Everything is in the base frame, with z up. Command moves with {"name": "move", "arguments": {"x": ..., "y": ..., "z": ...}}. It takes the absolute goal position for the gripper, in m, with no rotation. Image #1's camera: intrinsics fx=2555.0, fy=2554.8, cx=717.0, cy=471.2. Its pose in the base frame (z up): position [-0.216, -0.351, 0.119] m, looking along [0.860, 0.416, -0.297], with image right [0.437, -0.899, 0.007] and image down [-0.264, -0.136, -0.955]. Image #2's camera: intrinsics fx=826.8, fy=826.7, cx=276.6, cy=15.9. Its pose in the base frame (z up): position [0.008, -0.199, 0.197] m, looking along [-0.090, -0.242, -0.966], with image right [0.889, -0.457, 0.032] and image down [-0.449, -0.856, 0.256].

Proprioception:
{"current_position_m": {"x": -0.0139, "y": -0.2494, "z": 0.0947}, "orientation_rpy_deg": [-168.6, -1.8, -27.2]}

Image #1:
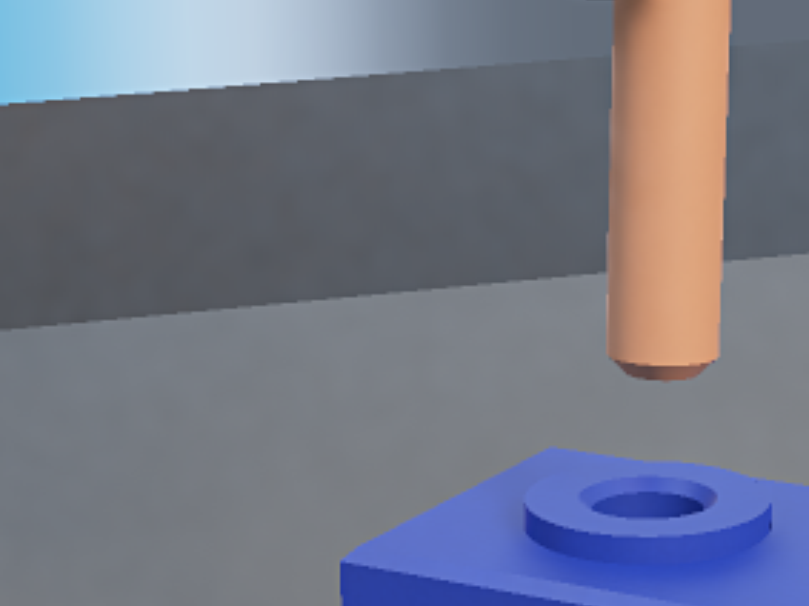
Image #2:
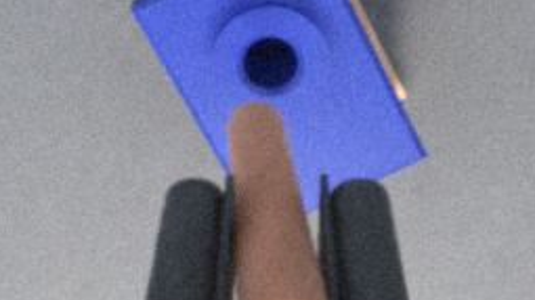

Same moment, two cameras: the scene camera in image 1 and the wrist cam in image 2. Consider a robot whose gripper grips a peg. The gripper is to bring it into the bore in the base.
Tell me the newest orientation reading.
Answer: [-168.6, -1.8, -27.2]
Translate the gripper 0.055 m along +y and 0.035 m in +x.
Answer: {"name": "move", "arguments": {"x": 0.0211, "y": -0.1944, "z": 0.0947}}
